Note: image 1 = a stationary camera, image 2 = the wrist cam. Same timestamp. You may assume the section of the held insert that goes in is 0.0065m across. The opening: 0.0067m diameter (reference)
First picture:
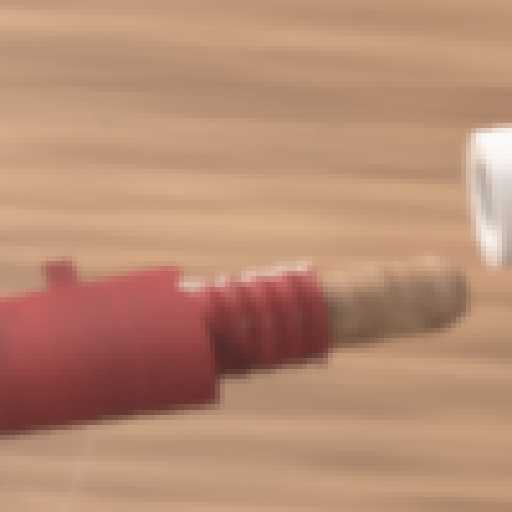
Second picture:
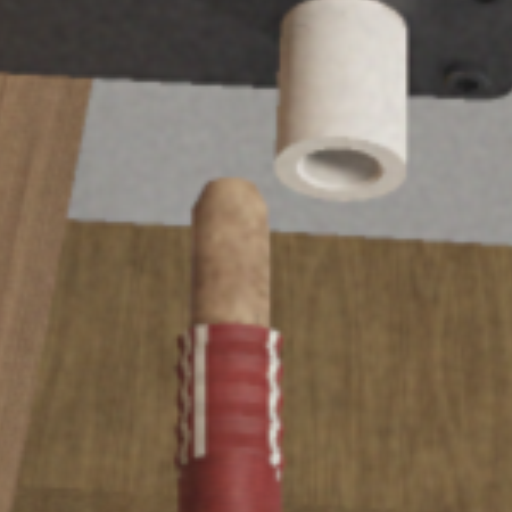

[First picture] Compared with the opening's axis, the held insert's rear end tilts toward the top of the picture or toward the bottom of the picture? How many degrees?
1° down
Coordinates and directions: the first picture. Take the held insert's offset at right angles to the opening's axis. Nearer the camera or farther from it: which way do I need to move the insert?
Nearer the camera.
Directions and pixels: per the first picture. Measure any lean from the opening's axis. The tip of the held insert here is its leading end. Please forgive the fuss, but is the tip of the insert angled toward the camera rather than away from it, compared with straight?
No
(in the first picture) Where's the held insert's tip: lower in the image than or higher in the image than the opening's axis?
Lower
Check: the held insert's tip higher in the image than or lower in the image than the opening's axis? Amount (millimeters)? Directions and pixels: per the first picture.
7 mm lower
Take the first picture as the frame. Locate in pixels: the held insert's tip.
(460, 289)
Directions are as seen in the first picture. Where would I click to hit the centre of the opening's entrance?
(484, 201)
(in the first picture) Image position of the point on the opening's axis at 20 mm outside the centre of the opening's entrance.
(250, 235)
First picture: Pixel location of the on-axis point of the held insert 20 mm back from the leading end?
(234, 328)
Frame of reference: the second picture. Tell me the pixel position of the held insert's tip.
(230, 187)
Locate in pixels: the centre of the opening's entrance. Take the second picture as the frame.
(340, 169)
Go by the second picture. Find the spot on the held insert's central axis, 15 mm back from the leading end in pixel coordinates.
(229, 366)
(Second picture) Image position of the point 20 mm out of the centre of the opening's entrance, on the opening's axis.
(335, 402)
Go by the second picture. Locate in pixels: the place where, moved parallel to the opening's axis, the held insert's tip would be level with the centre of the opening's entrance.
(231, 166)
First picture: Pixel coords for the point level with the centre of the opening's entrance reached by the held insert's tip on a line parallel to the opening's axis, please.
(483, 286)
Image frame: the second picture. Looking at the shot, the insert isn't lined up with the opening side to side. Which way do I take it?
Right
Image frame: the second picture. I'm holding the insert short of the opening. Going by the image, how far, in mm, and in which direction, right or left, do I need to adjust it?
9 mm, right
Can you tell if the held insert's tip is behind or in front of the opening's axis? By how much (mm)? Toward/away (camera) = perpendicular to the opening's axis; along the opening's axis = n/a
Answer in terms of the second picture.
0 mm
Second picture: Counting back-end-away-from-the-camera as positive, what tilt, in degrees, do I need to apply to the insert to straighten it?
-5 degrees
